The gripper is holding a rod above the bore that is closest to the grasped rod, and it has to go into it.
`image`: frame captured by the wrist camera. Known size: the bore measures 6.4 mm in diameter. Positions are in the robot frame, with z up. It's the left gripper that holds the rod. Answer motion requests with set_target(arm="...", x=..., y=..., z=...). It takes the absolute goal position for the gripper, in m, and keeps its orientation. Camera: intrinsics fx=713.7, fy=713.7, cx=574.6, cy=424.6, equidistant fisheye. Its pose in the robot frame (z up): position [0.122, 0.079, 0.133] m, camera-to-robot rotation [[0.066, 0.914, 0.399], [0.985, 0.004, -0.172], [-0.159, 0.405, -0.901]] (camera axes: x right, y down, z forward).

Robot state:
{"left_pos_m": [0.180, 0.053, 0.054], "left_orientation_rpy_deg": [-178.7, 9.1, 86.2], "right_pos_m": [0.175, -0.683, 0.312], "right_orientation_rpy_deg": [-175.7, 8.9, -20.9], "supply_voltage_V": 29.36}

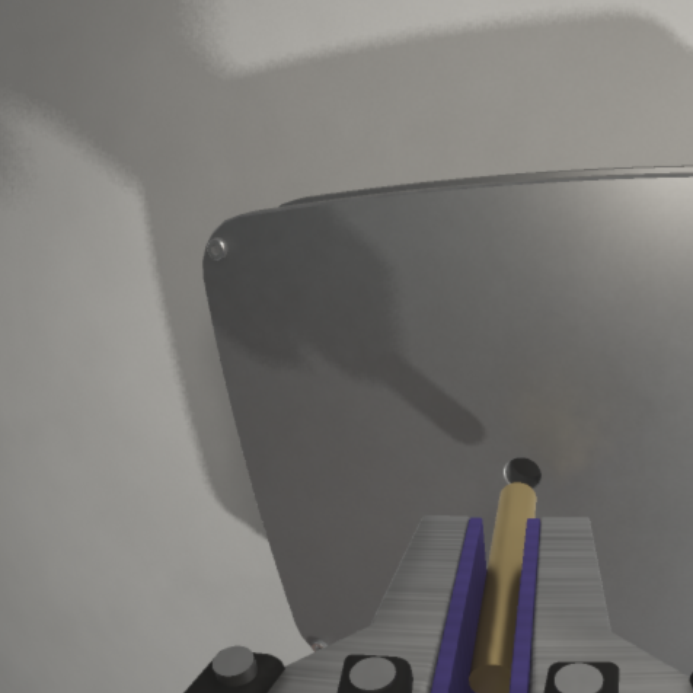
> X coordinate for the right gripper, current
0.175
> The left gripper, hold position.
set_target(arm="left", x=0.180, y=0.053, z=0.054)
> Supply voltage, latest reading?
29.36 V
